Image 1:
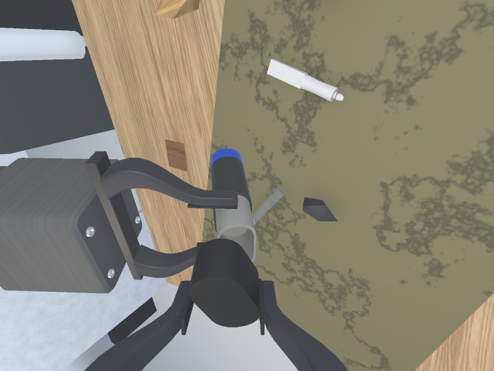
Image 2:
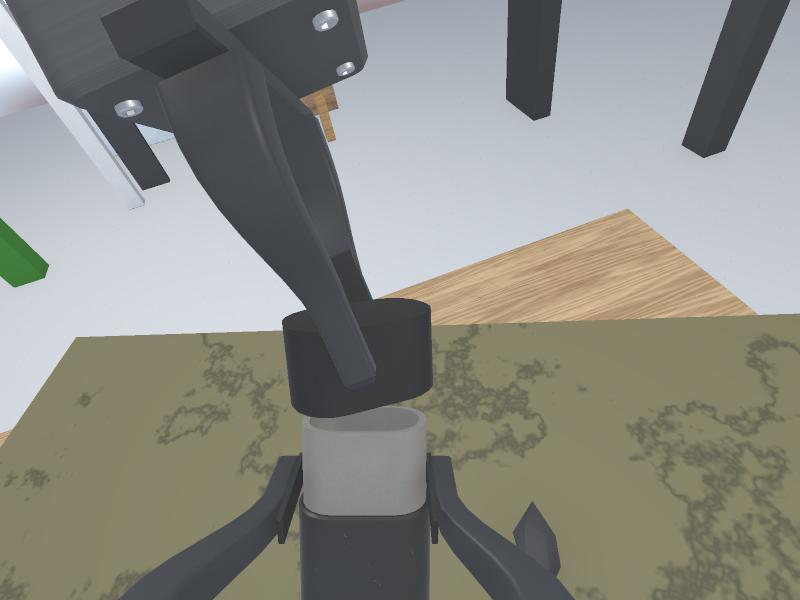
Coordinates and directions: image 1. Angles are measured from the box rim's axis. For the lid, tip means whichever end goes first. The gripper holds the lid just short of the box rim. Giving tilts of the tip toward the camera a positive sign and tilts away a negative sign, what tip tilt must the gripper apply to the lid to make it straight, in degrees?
+3°
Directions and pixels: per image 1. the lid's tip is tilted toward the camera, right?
no
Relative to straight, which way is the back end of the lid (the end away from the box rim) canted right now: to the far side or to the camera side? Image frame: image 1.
Camera side
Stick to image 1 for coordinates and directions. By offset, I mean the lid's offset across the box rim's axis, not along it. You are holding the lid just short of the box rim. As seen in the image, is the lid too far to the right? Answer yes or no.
No
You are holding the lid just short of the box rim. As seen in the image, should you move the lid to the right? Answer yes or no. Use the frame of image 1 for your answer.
Yes
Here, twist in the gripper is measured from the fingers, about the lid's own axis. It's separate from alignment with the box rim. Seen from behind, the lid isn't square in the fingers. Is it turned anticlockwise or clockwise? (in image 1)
anticlockwise
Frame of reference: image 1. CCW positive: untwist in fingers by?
-25°
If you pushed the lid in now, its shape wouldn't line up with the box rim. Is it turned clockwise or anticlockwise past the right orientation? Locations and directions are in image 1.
It's turned anticlockwise past it.
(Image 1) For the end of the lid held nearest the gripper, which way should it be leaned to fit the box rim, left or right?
right
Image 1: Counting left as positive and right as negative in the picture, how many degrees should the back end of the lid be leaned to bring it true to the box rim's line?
-8°
